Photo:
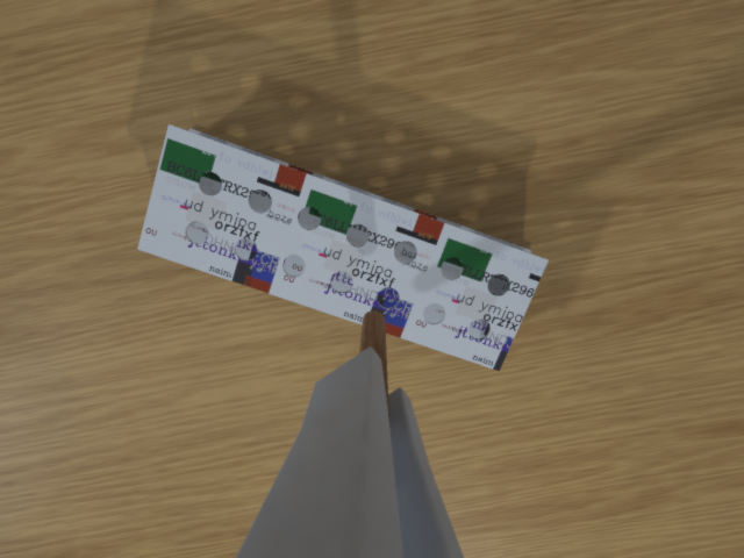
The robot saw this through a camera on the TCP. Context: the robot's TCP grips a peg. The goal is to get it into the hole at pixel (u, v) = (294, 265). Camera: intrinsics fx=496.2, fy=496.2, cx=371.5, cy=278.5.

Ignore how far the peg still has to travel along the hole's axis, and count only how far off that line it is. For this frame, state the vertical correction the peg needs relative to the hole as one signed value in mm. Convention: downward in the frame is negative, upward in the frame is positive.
+17.8 mm

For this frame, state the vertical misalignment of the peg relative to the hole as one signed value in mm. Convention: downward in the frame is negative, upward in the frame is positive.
-17.8 mm
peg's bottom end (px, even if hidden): (373, 320)
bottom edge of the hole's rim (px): (294, 277)
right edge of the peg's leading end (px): (383, 320)
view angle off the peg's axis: 18 degrees
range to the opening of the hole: 19.2 cm
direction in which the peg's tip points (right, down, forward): [0.01, -0.23, 0.97]
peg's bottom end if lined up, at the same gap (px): (288, 273)
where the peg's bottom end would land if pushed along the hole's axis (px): (373, 310)
